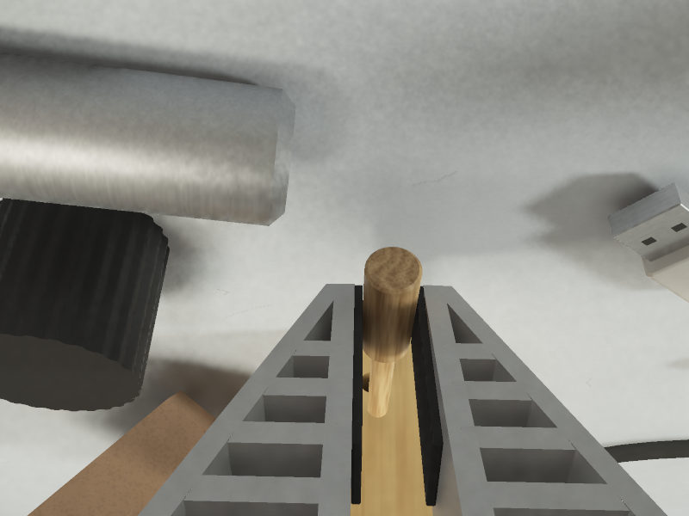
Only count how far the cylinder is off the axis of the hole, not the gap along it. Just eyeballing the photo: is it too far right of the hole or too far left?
It's too far right.
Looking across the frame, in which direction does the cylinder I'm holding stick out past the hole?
To the right.
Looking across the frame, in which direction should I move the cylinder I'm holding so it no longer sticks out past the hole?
To the left.
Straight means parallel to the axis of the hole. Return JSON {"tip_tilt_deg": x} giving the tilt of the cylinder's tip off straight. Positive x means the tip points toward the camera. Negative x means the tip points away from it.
{"tip_tilt_deg": 2}
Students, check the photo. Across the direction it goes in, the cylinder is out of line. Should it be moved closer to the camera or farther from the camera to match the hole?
Farther
